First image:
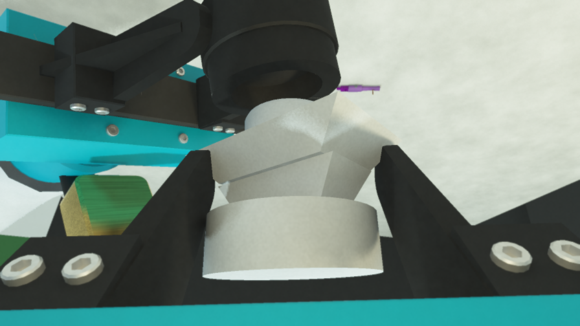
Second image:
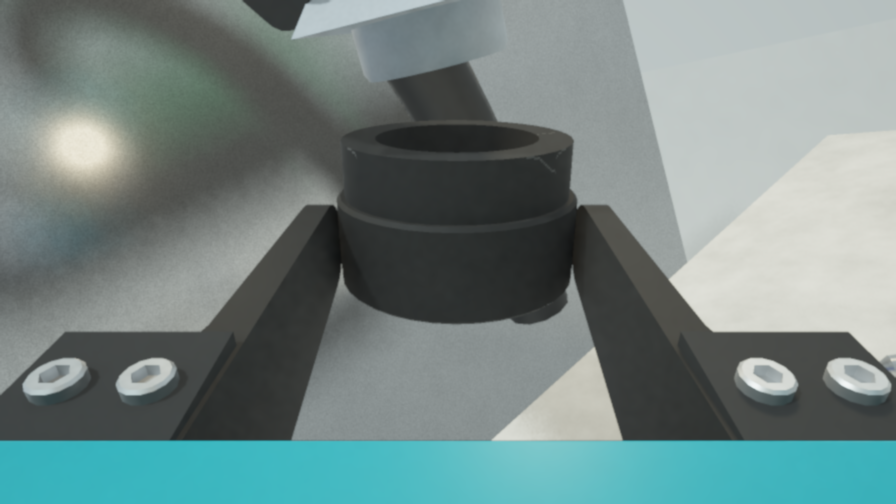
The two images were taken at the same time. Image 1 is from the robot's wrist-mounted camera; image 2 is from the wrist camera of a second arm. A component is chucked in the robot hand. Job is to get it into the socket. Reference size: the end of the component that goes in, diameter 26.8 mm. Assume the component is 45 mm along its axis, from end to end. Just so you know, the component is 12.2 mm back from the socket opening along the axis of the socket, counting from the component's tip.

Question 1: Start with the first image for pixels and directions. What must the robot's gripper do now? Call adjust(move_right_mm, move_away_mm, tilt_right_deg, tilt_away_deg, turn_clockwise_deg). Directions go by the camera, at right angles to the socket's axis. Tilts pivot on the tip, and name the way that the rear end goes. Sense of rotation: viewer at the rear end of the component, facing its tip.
adjust(-2.2, 6.1, 9, 10, 0)
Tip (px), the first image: [289, 120]
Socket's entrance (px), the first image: [277, 92]
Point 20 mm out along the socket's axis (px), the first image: [288, 151]
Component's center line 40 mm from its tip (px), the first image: [292, 257]
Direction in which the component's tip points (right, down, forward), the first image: [-0.03, -0.94, 0.35]
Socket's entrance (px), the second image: [457, 136]
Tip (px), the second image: [437, 64]
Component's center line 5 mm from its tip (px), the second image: [430, 36]
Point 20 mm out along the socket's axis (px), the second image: [457, 17]
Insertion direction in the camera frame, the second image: [0.00, 0.93, 0.37]
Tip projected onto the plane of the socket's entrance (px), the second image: [438, 131]
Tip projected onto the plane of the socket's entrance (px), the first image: [282, 83]
